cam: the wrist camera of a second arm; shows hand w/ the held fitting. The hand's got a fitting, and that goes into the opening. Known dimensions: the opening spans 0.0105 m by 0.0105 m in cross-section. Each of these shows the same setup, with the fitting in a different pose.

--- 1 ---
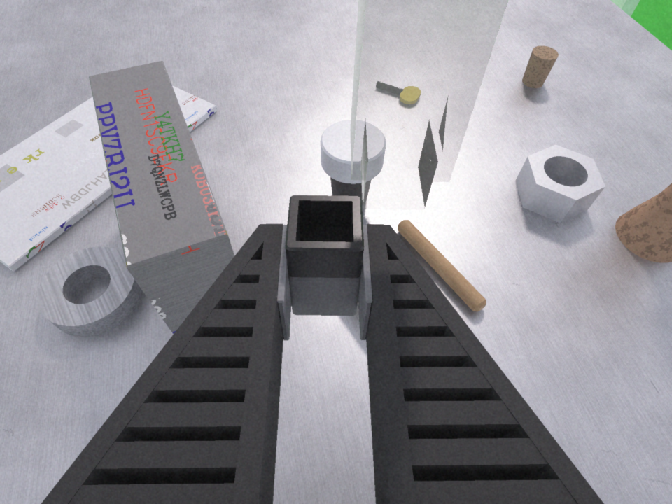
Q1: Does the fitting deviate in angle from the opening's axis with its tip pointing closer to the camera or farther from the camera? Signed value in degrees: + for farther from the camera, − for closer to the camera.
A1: 2
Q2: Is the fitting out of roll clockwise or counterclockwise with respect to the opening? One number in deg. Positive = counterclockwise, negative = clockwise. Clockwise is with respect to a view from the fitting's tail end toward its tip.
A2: 0
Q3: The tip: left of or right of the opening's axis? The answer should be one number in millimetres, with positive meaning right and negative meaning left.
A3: 11
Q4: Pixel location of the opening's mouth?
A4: x=325, y=220
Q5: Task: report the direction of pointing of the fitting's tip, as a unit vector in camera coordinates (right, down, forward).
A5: [-0.03, 0.60, 0.80]
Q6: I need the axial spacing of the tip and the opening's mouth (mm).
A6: 9 mm

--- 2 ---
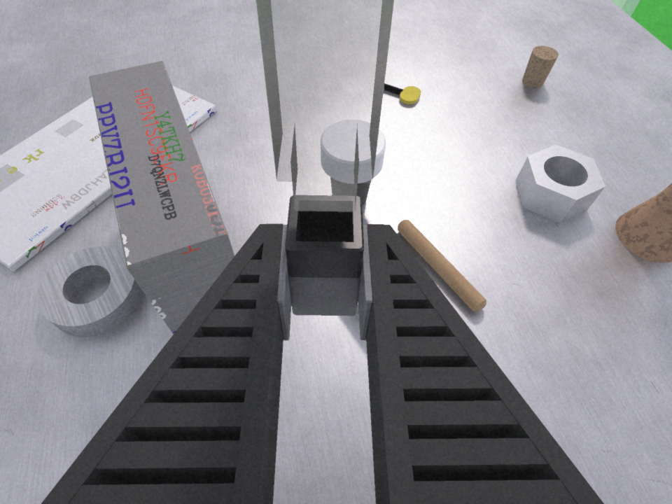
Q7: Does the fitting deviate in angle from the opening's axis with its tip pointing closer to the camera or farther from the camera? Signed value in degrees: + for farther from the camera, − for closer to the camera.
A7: 0
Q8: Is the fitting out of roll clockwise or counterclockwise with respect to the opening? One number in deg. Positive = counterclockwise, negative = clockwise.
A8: 0
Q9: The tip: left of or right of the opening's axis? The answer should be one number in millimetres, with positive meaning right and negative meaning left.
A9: 0
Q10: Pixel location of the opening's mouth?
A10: x=325, y=220
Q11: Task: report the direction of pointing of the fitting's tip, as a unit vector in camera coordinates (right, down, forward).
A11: [-0.02, 0.63, 0.78]
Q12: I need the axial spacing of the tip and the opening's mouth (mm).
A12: 7 mm

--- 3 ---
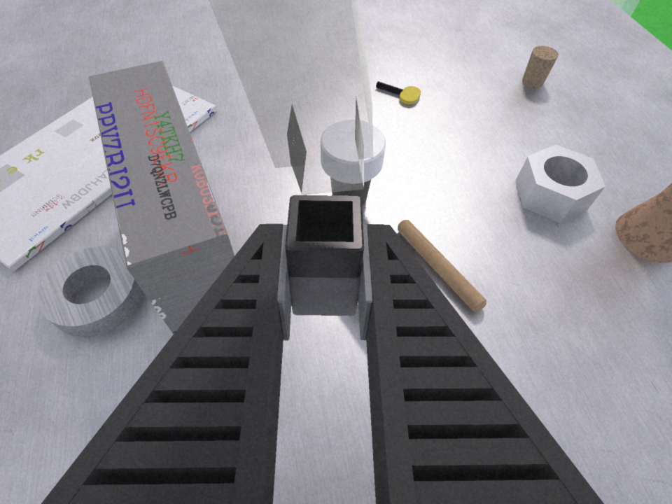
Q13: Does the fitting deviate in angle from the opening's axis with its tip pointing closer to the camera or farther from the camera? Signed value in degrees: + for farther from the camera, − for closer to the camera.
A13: 3
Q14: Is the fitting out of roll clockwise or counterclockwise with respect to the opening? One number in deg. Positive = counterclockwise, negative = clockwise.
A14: -3
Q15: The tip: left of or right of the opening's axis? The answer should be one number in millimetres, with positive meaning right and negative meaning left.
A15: 1
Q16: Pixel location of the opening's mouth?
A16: x=325, y=220
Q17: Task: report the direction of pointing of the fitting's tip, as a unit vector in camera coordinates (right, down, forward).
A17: [0.18, 0.57, 0.80]
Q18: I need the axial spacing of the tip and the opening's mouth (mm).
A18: 11 mm

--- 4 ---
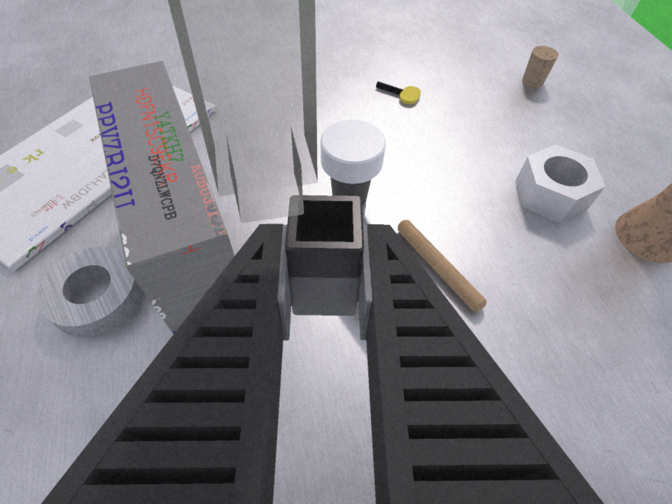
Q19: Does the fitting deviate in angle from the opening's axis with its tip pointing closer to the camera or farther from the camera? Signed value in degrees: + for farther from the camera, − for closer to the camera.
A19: 0
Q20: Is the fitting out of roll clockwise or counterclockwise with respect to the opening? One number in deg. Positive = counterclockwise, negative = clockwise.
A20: 13
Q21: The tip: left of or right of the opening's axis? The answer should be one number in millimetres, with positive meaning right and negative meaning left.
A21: -10
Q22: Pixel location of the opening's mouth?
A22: x=325, y=220
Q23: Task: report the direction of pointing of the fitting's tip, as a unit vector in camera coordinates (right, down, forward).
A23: [-0.02, 0.63, 0.78]
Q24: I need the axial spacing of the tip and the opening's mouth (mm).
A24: 8 mm
